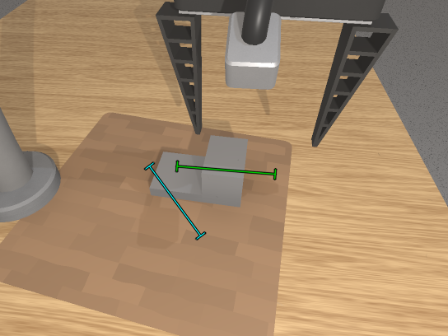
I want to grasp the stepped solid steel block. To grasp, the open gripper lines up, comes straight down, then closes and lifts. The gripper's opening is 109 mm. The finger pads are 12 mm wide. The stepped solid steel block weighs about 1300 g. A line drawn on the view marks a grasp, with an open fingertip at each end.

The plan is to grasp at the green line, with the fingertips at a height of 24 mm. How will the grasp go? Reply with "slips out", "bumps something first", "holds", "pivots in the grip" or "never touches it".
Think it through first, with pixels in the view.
Open fingertips: (177, 166) and (275, 174)
Way in: clear.
The fingers overlap it by 24 mm from their tips.
Width at the pads: 42 mm
Once gripped, the pads press on it head-on.
Weight: about 1300 g
Center of mass: (213, 171), 14 mm horizontally from the middle of where it's gripped
The pads can hold that.
Answer: holds
